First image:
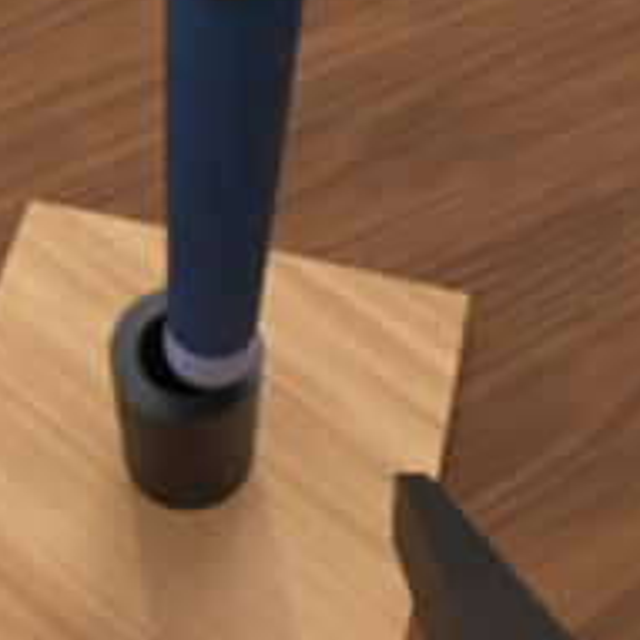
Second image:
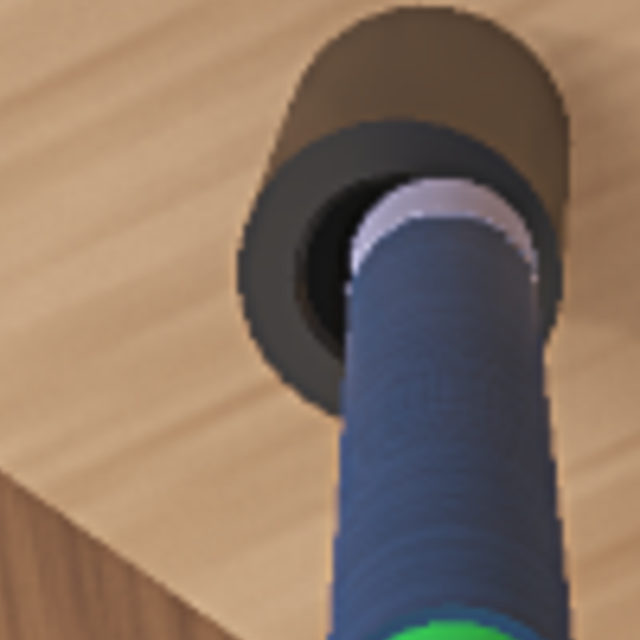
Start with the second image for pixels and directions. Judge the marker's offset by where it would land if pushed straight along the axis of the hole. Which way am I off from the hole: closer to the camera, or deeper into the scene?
Closer to the camera.
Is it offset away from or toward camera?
Toward
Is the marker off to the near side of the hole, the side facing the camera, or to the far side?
near
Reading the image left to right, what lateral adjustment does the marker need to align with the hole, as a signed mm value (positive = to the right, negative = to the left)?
-3 mm
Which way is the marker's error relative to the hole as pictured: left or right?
Right
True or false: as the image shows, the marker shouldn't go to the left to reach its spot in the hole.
False
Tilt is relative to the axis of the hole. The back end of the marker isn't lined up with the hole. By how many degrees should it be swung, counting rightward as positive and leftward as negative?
-3.0°
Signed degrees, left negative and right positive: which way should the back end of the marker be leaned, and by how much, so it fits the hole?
-3.0°
